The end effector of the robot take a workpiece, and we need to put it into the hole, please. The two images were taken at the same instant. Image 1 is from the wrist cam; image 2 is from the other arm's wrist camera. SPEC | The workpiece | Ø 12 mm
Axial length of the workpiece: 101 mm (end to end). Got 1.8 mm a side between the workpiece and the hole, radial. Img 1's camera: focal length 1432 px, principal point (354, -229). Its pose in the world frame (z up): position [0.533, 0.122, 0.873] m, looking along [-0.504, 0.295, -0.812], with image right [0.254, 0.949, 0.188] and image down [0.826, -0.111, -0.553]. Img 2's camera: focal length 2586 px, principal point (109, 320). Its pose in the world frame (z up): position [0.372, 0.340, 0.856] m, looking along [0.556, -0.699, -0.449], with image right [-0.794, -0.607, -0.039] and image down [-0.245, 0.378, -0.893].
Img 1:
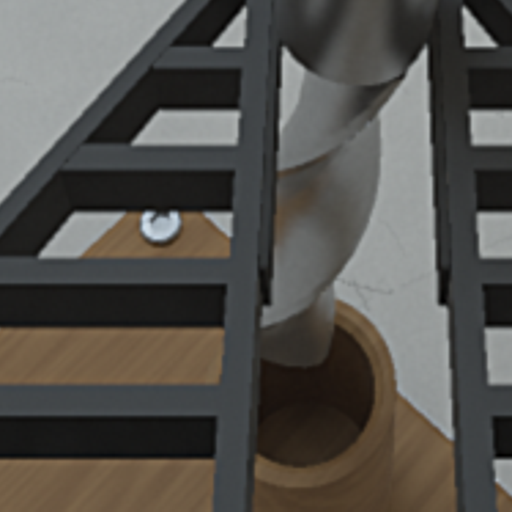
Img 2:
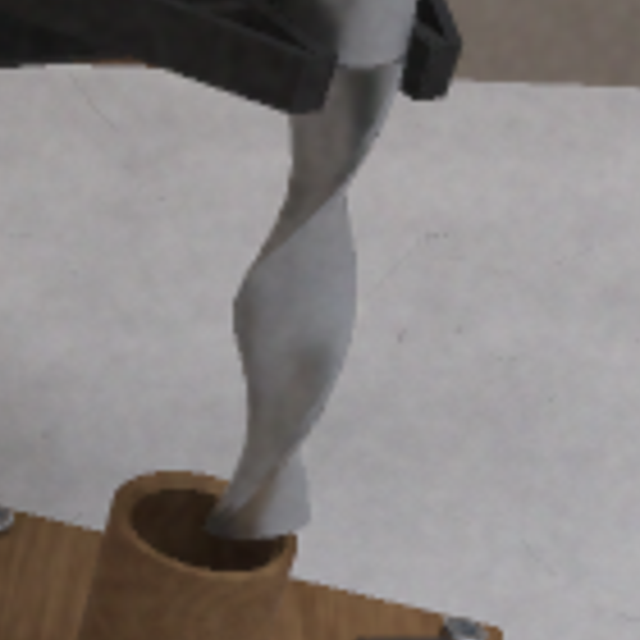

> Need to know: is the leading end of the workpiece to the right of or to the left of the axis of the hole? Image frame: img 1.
left
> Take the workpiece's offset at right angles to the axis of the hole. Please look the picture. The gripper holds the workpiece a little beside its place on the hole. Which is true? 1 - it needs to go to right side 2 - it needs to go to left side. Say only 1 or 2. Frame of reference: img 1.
1
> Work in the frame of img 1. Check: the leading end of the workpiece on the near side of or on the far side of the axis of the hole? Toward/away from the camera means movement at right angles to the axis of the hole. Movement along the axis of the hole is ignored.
far side
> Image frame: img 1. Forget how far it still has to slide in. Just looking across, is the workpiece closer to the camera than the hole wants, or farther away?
farther away
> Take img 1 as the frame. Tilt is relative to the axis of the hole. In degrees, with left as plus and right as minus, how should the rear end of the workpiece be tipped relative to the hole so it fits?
+8.4°
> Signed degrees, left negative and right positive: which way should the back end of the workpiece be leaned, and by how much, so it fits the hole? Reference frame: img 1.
-8.4°
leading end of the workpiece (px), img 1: (273, 335)
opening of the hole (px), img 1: (301, 385)
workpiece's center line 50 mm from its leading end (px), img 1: (339, 67)
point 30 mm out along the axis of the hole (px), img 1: (292, 252)
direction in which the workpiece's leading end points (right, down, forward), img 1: [-0.15, 0.70, 0.70]
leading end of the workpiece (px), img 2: (257, 521)
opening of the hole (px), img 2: (205, 523)
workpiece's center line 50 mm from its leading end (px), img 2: (331, 99)
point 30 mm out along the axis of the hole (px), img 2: (275, 273)
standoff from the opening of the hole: 0.0024 m
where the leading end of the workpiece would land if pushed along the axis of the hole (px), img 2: (251, 540)
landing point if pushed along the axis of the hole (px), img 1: (274, 344)
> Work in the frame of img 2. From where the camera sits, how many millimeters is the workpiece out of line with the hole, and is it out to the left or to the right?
5.1 mm, to the right
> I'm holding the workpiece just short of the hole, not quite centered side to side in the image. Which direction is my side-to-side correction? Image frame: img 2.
Leftward.
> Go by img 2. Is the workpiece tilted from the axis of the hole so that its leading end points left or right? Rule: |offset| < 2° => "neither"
right
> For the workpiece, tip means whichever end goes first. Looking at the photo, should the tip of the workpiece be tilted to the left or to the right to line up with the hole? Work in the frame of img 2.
To the left.
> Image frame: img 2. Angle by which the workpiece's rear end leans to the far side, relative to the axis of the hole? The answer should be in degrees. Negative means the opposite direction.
-6.8
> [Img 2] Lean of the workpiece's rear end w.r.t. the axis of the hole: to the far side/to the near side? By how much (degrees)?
near side, 6.8°
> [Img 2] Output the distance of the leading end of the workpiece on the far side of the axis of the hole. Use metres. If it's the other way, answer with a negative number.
-0.0007
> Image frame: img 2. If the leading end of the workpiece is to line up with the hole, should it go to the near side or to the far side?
far side
